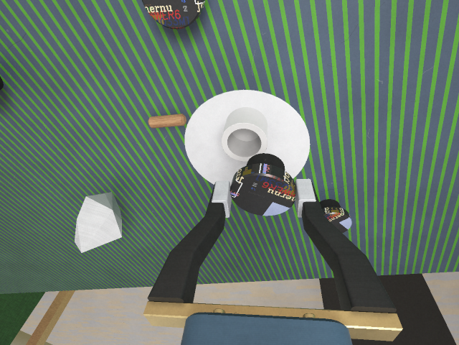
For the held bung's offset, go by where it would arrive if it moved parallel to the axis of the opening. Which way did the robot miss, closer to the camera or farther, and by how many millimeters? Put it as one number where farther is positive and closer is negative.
-10.9 mm
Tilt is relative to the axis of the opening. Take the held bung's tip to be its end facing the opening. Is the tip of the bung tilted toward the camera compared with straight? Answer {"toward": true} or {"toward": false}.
{"toward": true}
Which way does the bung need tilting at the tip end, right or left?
Left
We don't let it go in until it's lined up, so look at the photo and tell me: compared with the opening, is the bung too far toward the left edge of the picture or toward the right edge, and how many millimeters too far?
Toward the right edge, 18.3 mm
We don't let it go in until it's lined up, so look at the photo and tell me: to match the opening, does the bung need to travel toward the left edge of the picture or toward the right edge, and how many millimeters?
Toward the left edge, 18.3 mm
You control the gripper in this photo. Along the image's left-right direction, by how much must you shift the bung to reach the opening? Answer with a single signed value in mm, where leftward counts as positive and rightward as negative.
+18.3 mm
